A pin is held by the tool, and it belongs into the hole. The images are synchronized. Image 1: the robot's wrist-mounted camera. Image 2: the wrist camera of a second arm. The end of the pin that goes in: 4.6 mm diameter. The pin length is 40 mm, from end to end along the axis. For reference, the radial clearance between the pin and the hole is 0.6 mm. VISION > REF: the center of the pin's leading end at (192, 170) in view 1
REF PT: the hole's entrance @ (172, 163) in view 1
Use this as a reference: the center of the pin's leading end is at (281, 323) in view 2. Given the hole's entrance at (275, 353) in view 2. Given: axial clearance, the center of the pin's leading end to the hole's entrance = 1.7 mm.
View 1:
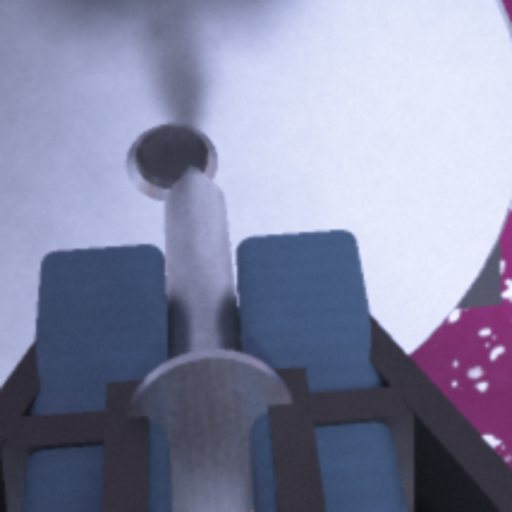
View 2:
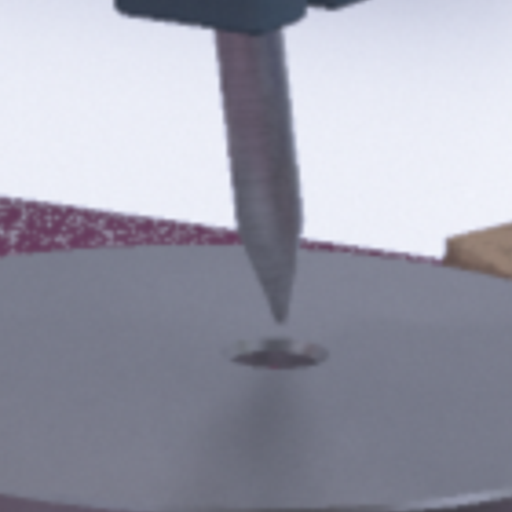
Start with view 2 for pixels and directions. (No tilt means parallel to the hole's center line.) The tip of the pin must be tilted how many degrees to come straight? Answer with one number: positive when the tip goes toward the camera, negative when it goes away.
-5°

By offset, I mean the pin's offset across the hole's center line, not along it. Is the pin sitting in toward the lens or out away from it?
out

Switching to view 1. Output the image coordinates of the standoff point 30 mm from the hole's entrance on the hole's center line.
(179, 423)

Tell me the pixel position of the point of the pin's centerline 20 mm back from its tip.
(200, 285)

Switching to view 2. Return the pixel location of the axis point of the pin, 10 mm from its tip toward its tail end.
(265, 179)

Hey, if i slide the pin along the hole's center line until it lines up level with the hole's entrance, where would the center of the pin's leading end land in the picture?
(280, 346)

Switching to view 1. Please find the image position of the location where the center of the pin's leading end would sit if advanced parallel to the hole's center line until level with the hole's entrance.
(191, 158)

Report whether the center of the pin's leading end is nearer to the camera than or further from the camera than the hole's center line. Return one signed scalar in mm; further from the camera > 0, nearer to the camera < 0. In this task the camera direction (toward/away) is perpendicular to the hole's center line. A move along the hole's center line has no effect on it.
0
